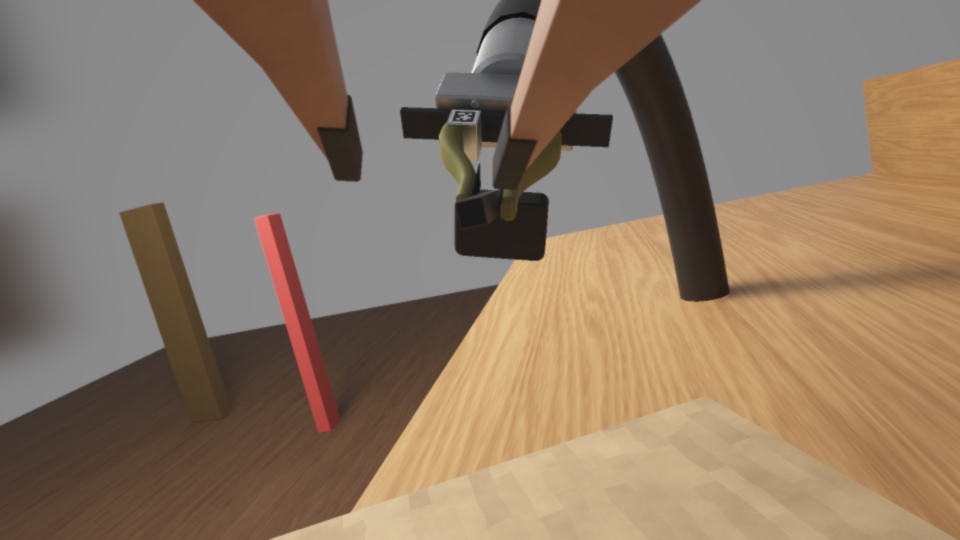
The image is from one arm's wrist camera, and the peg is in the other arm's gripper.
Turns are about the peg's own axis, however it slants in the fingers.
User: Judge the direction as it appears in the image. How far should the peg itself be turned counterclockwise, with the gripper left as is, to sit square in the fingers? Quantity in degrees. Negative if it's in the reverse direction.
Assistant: -16
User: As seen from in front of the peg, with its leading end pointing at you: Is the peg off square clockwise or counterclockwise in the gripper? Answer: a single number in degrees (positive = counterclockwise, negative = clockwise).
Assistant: 16
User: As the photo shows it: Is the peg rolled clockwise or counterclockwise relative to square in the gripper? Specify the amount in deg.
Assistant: Counterclockwise, 16°
